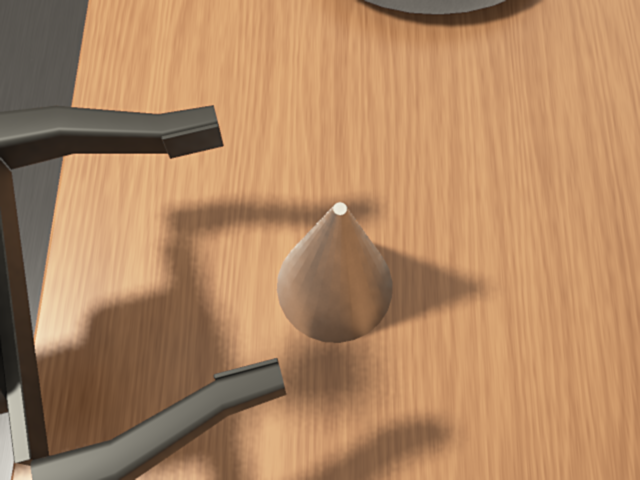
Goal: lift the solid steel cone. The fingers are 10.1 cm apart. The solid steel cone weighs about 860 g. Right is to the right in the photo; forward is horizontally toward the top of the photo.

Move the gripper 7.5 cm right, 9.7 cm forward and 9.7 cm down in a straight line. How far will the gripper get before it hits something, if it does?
About 7.3 cm
